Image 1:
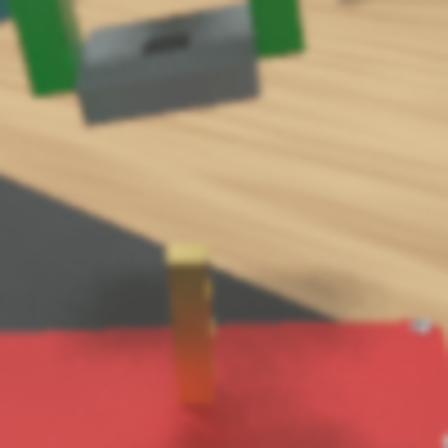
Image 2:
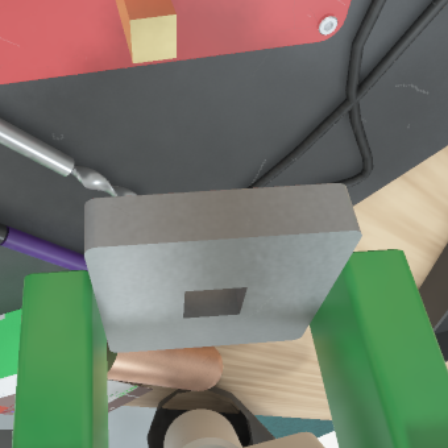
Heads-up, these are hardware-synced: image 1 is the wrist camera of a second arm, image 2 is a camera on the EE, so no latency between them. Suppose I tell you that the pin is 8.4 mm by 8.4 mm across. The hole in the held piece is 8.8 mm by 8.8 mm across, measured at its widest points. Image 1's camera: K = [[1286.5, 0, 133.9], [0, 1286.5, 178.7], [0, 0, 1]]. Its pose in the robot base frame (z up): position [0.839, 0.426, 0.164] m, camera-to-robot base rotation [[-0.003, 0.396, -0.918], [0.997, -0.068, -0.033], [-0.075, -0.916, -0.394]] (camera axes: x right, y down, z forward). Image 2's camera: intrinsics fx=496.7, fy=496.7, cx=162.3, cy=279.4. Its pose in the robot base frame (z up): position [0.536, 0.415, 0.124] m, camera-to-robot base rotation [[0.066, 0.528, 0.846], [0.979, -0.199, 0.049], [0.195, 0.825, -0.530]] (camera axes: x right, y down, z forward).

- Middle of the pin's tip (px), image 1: (187, 252)
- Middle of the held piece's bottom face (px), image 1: (174, 79)
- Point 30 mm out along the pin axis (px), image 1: (179, 123)
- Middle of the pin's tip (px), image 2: (154, 39)
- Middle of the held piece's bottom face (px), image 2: (207, 259)
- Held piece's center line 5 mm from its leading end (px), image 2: (211, 287)
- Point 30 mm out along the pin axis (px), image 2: (190, 152)
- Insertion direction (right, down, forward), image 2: [-0.19, -0.83, 0.53]
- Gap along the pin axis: 43.0 mm
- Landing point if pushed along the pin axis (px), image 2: (155, 87)
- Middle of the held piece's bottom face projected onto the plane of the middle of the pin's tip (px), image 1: (187, 274)
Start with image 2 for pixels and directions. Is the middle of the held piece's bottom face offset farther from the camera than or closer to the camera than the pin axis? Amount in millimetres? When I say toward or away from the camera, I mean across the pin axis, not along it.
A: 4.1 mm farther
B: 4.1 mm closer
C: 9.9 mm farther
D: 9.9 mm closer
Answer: C
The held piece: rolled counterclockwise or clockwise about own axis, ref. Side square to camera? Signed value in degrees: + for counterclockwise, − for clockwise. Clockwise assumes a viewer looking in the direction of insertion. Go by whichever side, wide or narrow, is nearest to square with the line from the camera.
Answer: -8
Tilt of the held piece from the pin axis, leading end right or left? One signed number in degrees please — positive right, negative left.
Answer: 8
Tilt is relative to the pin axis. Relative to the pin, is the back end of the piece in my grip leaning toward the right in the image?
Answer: No
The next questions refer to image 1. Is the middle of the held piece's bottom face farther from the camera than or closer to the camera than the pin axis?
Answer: Closer
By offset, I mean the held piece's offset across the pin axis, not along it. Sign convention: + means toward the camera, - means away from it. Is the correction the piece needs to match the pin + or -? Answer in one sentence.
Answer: The correction is -.
